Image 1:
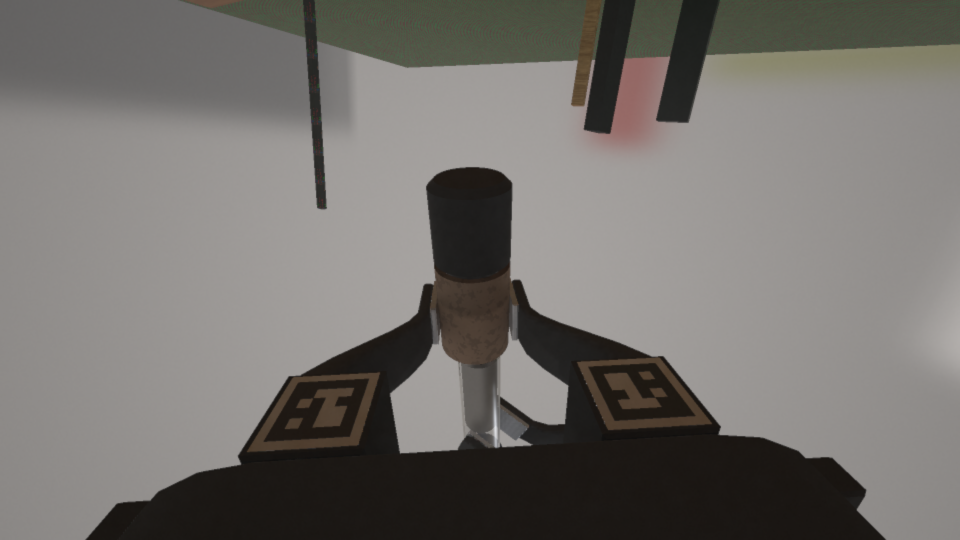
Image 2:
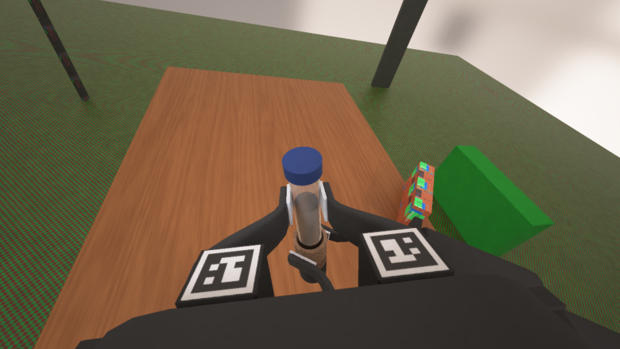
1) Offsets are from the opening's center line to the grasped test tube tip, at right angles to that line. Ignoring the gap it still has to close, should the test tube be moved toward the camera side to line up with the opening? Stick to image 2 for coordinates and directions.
No
